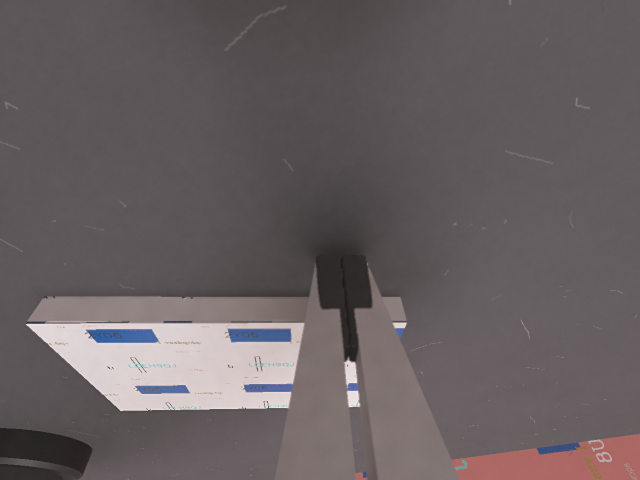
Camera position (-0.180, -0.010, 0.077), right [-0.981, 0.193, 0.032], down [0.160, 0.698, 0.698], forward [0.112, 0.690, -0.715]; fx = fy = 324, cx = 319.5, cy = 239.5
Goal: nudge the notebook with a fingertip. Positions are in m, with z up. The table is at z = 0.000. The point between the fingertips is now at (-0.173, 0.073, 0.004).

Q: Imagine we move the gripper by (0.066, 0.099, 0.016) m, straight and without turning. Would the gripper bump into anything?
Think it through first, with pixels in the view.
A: Path of the gripper's tip: (340, 264) to (248, 424)
Height above the table: 0.004 m to 0.020 m
After 0.021 m, a finger hits the notebook at (296, 323).
Answer: Yes.
